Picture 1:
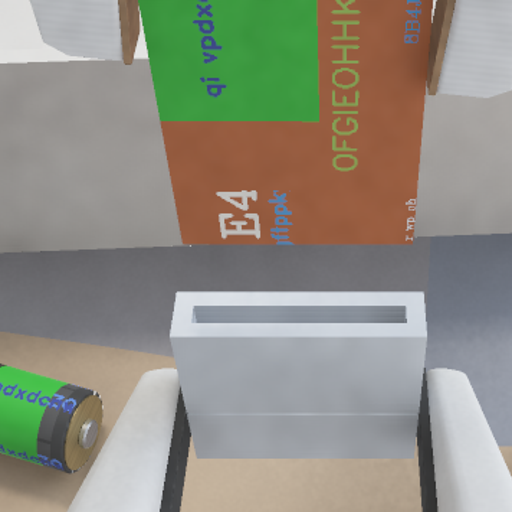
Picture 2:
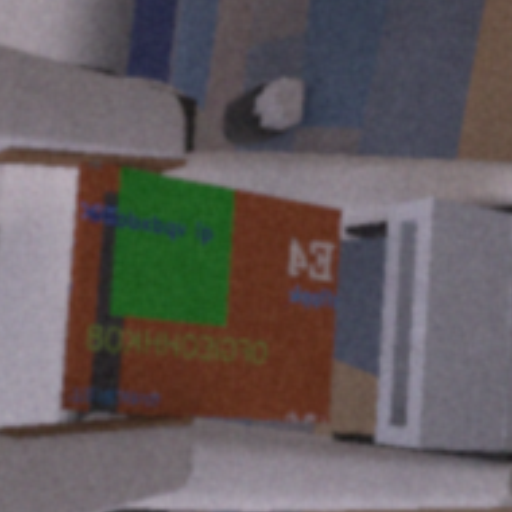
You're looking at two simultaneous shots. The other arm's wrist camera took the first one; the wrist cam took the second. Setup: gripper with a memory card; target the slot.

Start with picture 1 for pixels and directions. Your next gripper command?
It's lined up and straight, so push it straight in.

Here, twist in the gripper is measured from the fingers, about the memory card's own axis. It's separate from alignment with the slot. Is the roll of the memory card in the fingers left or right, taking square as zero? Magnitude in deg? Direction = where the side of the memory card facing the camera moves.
0°
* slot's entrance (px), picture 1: [299, 314]
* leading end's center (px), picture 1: [298, 238]
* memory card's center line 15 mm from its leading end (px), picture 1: [291, 112]
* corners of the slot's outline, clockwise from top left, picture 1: [193, 305], [405, 305], [406, 322], [191, 322]
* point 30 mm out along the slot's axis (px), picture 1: [286, 72]
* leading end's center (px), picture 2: [330, 315]
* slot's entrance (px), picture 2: [403, 322]
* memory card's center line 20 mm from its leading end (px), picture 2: [179, 297]
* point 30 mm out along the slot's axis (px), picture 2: [189, 295]
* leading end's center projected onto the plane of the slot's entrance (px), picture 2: [403, 324]
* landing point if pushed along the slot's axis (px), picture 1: [301, 314]
